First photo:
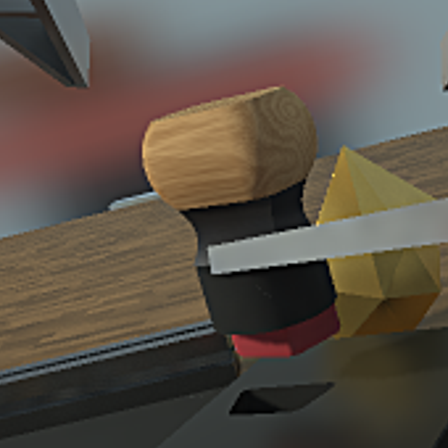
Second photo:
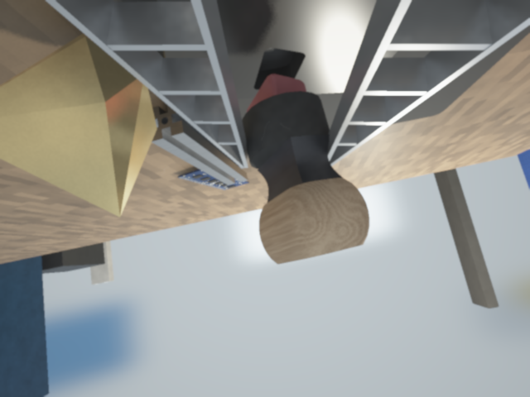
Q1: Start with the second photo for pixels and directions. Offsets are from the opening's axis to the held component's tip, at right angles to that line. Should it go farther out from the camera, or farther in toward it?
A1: Farther out from the camera, 5.7 mm.
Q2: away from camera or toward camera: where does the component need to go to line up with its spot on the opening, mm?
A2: away from camera, 5.7 mm
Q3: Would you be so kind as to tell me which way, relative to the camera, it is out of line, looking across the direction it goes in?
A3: Toward the camera
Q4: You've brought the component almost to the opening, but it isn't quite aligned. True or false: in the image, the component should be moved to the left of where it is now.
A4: False
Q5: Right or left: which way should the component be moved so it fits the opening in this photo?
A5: right
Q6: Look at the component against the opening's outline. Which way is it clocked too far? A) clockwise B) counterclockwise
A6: A
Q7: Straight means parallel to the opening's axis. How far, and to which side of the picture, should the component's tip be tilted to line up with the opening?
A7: 3° to the right
